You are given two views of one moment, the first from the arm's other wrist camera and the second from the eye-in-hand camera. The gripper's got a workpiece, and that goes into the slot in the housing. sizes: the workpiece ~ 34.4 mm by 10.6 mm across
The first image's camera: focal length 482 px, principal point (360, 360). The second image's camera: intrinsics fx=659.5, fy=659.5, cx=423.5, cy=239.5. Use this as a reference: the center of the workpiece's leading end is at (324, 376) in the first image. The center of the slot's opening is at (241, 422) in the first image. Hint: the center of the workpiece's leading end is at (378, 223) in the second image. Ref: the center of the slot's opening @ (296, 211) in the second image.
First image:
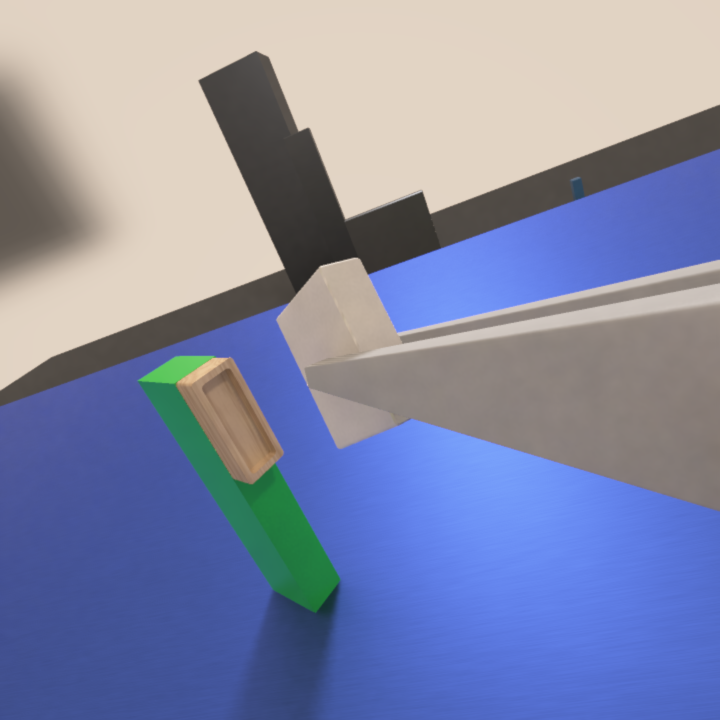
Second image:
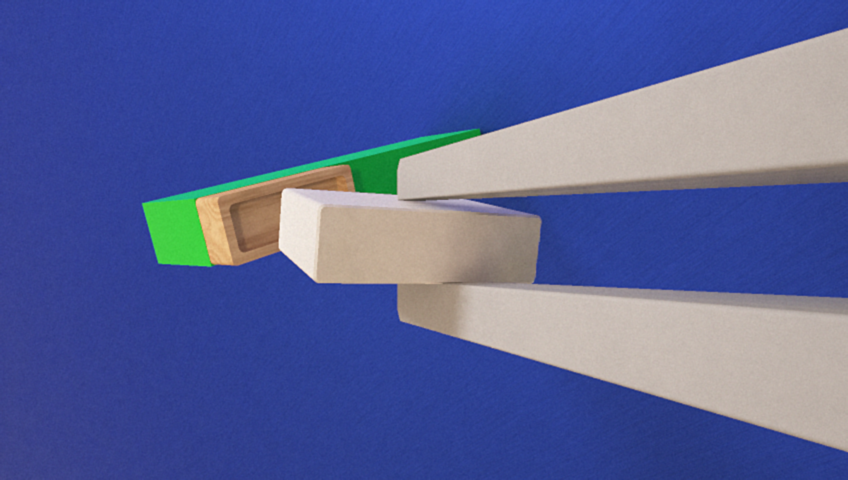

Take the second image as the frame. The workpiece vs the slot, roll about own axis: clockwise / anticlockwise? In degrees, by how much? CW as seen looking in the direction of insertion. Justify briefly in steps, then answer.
Across its leading end, its midline runs from (375, 253) to (380, 193)
Matched to the slot, that would run from (383, 252) to (372, 194)
So it's rolled about 15° clockwise
So: clockwise, 15°

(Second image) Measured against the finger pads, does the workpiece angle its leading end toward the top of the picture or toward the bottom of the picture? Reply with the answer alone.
up

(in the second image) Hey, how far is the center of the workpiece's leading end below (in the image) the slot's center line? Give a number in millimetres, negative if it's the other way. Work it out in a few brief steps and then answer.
Leading end at (378, 223), slot at (296, 211)
Gap along the axis ≈ 50.4 mm
Pushed straight in, it lands at (229, 227)
Its miss has a component of 13.5 px toward the bottom of the picture
Scale that way ≈ 4.2 px/mm
Offset = 13.5 / 4.2 = 3.2 mm
So: +3.2

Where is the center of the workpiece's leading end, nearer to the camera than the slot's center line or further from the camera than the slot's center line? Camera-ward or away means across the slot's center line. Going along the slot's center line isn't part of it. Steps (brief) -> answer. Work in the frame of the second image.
The second image: leading end at (378, 223), slot at (296, 211)
The first image: leading end at (324, 376), slot at (241, 422)
Let g be the gap along the axis, d the offset away from the second image's camera, and s the offset downward in the second image
s ≈ 3.2 mm
In the second image it looks 14.0 mm out along the axis: 0.58 g + 0.82 d - 0.01 s = 14.0
In the first image it looks -13.8 mm across the axis (down is positive): 0.84 d + 0.54 s = -13.8
Solving: g = 50.3 mm, d = -18.5 mm
So: nearer

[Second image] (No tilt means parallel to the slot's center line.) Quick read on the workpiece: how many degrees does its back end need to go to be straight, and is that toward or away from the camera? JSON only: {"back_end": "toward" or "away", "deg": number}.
{"back_end": "away", "deg": 24}

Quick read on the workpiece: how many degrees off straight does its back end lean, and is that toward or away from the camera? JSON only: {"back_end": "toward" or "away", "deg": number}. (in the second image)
{"back_end": "toward", "deg": 24}
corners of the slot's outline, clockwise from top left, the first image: (200, 387), (229, 366), (277, 452), (252, 475)
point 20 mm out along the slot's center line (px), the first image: (278, 428)
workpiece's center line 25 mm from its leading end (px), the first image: (377, 337)
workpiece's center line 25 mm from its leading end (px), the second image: (435, 247)
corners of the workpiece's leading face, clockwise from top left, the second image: (281, 187), (468, 199), (462, 255), (278, 251)
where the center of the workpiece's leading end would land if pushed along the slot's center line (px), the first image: (215, 372)

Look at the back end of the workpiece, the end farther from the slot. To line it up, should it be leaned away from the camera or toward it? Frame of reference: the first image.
Away

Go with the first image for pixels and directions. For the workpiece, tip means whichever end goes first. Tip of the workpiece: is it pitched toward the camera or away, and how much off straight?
Away, 18°
